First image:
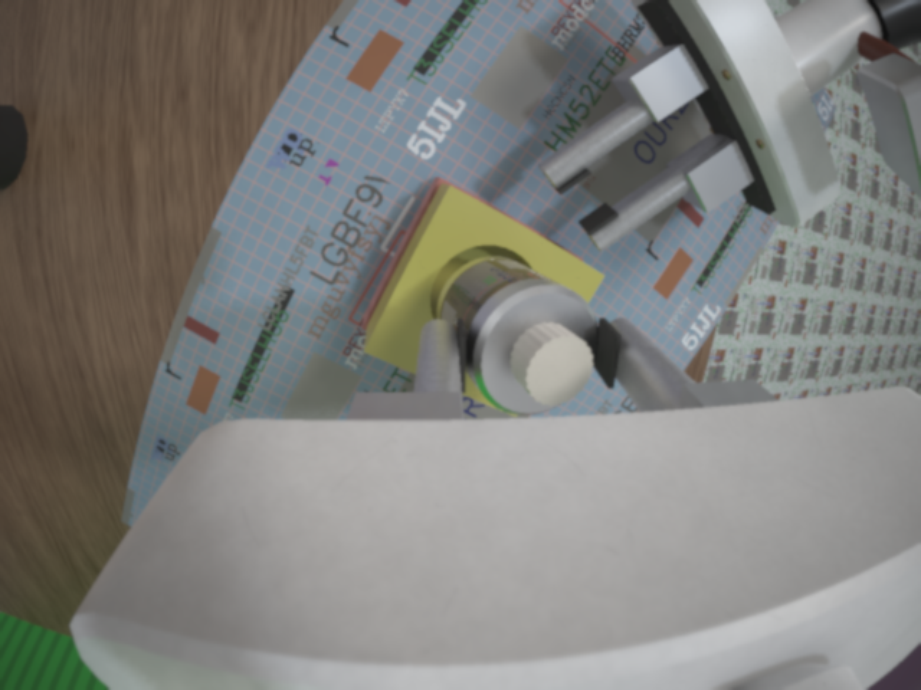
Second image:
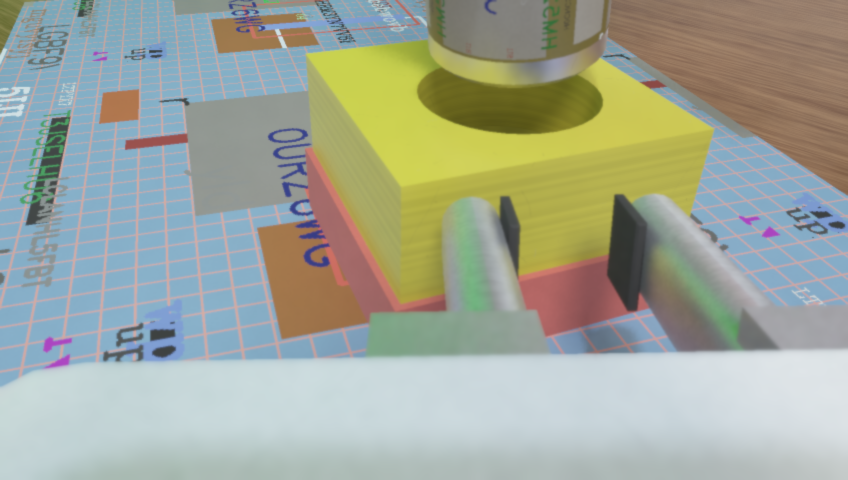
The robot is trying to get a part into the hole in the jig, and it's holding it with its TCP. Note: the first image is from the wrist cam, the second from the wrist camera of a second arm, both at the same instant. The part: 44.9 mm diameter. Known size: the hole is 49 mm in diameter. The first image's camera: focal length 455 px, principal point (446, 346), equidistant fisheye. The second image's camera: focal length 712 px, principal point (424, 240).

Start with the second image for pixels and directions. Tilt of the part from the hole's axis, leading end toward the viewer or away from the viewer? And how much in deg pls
away, 7 degrees
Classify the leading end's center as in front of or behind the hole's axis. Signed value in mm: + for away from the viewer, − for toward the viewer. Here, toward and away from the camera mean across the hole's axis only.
1.3
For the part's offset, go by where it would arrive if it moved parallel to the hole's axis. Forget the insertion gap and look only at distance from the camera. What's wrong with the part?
Too far from the camera.
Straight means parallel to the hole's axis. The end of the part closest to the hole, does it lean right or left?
It leans right.
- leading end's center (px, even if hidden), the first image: (488, 309)
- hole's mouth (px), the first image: (486, 300)
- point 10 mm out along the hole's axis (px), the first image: (491, 307)
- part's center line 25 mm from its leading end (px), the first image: (512, 329)
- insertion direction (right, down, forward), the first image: [-0.12, -0.38, 0.92]
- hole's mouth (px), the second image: (509, 92)
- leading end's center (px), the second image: (516, 47)
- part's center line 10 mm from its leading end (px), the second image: (516, 10)
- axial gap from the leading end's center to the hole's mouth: 11.8 mm
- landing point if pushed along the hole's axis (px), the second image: (511, 90)
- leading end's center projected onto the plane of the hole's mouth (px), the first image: (483, 300)
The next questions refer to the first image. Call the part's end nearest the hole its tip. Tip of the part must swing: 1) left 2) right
2
